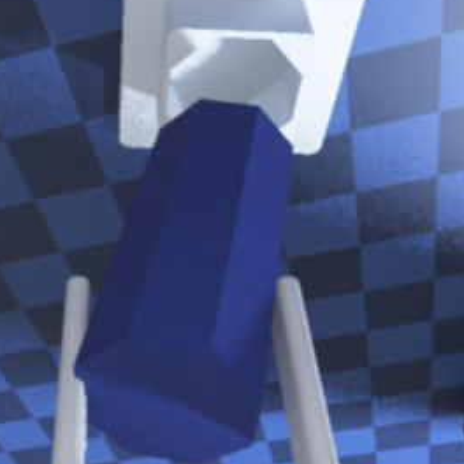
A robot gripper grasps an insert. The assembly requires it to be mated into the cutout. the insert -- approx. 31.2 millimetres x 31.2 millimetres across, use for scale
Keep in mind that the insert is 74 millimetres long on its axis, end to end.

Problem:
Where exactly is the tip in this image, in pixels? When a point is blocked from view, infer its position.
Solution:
(223, 160)
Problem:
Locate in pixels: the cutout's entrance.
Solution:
(233, 96)
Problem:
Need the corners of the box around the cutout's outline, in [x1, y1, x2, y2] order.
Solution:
[167, 36, 301, 149]
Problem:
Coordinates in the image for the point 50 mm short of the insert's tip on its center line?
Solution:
(187, 308)
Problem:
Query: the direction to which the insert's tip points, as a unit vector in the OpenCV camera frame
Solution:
[0.22, -0.69, 0.69]
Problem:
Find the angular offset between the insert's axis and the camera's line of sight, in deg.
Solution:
34.4°
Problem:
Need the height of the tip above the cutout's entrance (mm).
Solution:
17.1 mm
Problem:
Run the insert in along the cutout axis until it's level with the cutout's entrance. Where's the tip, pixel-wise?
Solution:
(217, 117)
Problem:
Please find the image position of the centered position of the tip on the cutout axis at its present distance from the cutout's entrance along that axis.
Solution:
(239, 140)
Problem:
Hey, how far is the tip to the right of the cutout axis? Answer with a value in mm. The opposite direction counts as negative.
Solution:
-4.4
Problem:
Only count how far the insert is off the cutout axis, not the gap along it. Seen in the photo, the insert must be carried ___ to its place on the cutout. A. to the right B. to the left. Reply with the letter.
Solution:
A
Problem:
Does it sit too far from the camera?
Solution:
Yes.
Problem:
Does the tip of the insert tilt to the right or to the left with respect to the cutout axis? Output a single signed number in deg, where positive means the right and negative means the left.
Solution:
11.3
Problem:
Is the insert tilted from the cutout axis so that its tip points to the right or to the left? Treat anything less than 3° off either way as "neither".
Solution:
right
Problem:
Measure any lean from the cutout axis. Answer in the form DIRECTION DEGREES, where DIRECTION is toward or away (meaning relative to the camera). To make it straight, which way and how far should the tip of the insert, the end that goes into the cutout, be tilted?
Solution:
toward 7.1
